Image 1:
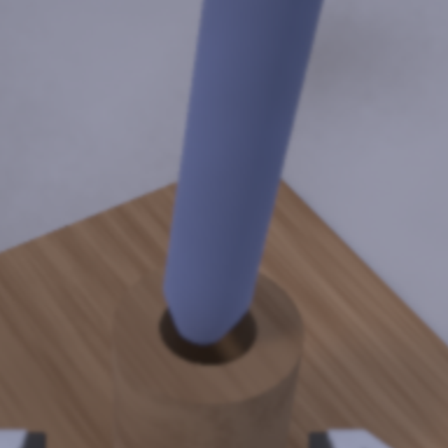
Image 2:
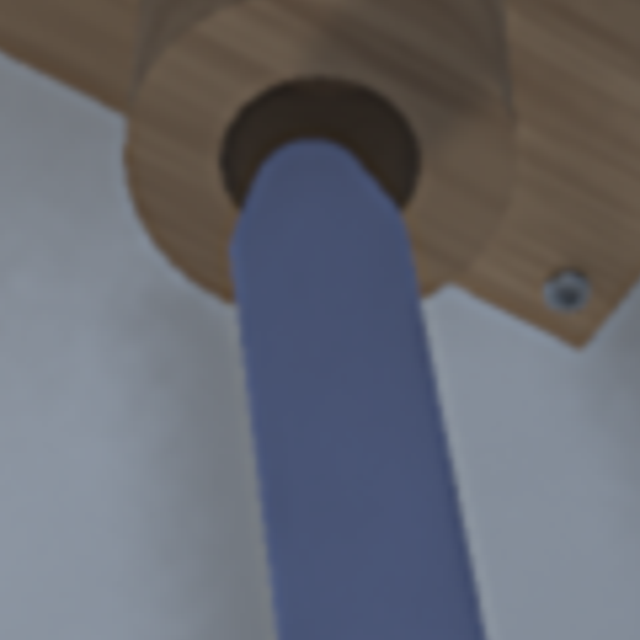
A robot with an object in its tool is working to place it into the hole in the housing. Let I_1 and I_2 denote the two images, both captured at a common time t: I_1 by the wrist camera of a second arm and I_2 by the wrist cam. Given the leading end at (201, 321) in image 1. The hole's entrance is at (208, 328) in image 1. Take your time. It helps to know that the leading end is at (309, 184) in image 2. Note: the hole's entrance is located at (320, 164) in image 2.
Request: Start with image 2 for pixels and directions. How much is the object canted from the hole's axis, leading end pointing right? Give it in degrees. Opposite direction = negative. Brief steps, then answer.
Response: Leading end at (309, 184)
30 mm back along its center line: (353, 460)
If it were straight, that would be at (303, 437)
The difference has a component of 49.9 px right
At about 15.38 px/mm, that's 49.9 / 15.38 = 3.2 mm
Its back end leans asin(3.2 / 30) = 6° that way, so its leading end points left
Answer: -6
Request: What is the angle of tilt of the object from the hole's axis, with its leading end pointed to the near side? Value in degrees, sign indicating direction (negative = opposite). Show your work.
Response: Leading end at (309, 184)
30 mm back along its center line: (353, 460)
If it were straight, that would be at (303, 437)
The difference has a component of 24.2 px to the far side
At about 12.1 px/mm, that's 24.2 / 12.1 = 2.0 mm
Its back end leans asin(2.0 / 30) = 4° that way, so its leading end points to the near side
Answer: 4
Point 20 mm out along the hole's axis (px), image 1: (215, 228)
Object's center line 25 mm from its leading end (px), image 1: (223, 207)
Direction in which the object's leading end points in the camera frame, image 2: [-0.13, -0.70, 0.70]
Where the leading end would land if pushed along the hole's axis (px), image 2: (309, 172)
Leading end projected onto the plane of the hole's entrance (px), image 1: (201, 329)
